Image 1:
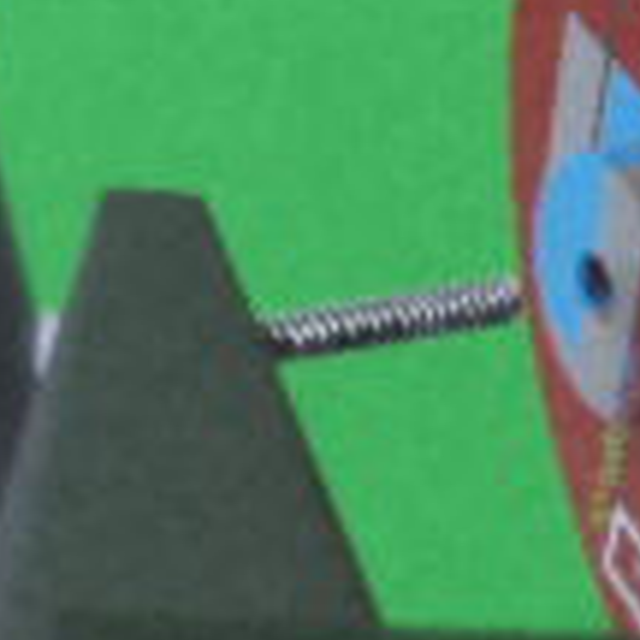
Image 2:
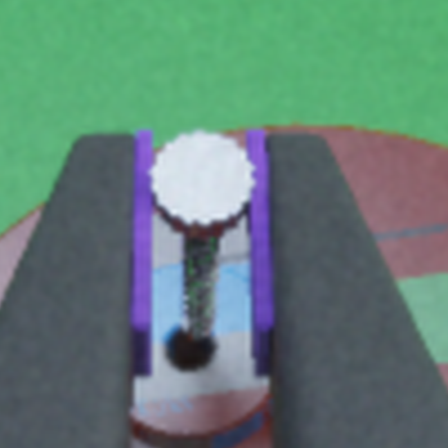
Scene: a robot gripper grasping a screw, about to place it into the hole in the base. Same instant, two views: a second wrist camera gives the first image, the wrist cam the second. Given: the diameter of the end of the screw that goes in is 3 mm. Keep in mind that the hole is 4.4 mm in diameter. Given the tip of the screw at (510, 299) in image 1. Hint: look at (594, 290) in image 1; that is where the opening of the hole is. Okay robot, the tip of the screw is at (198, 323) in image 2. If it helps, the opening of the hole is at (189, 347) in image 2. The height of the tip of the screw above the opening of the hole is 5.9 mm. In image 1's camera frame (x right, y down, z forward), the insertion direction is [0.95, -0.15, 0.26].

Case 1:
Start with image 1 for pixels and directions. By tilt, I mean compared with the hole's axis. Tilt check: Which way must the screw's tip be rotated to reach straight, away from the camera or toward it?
The tip must be rotated 3° toward the camera.

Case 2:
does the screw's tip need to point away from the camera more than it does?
no

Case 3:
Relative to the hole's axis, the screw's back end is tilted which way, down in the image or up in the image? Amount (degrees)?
up, 2°

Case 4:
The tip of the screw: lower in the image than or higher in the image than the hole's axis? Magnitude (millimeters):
higher, 1 mm
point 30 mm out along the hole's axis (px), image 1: (112, 392)
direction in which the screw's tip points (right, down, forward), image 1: [0.95, -0.11, 0.30]
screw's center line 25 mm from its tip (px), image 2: (201, 193)
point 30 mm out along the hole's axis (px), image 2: (166, 193)
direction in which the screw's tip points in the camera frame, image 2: [0.00, 0.55, 0.83]
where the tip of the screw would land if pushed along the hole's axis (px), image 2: (202, 349)
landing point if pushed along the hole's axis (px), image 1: (599, 280)

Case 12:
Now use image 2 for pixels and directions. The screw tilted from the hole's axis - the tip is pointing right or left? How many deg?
left, 3°

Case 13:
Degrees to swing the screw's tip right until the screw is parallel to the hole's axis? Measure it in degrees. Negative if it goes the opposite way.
+3
